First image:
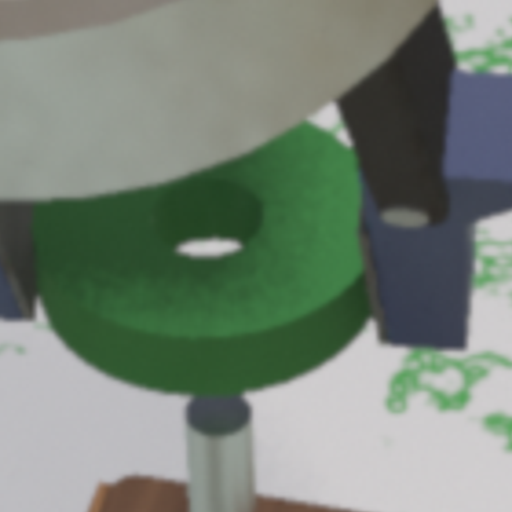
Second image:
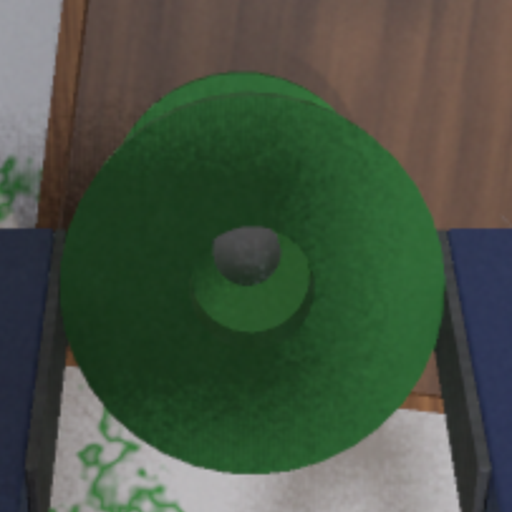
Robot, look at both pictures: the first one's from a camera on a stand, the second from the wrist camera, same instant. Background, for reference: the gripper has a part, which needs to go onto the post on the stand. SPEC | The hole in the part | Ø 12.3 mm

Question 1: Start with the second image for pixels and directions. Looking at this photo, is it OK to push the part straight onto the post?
Yes. It's lined up and straight, so push it straight on.

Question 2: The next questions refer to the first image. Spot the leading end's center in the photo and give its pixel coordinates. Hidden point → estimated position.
[211, 278]

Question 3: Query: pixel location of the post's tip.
[218, 412]

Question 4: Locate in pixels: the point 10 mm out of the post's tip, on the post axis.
[214, 349]

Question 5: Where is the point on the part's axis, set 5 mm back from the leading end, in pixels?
[209, 244]

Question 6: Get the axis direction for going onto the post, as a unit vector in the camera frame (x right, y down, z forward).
[-0.01, 0.67, 0.74]

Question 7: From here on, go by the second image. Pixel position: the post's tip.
[247, 252]

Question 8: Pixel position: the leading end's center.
[250, 274]

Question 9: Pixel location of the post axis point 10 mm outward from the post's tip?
[248, 265]

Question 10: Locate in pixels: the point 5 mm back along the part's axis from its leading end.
[251, 281]

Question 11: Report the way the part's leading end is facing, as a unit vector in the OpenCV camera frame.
[0.00, -0.13, 0.99]

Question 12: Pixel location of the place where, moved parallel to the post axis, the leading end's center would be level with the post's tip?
[246, 247]

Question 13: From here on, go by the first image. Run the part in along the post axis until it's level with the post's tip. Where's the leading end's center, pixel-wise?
[218, 408]

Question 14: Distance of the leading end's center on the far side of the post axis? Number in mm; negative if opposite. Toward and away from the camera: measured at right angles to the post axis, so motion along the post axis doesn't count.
0.7

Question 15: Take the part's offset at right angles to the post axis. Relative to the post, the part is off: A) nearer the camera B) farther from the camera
B
